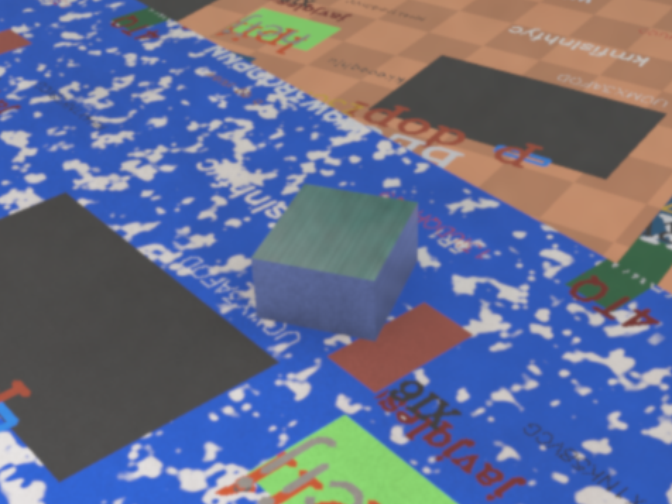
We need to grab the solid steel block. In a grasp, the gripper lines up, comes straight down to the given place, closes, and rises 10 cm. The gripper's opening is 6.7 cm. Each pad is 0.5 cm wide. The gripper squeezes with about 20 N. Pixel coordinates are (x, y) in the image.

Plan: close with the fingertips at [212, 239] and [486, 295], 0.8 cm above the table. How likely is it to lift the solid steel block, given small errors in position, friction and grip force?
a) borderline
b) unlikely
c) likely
c
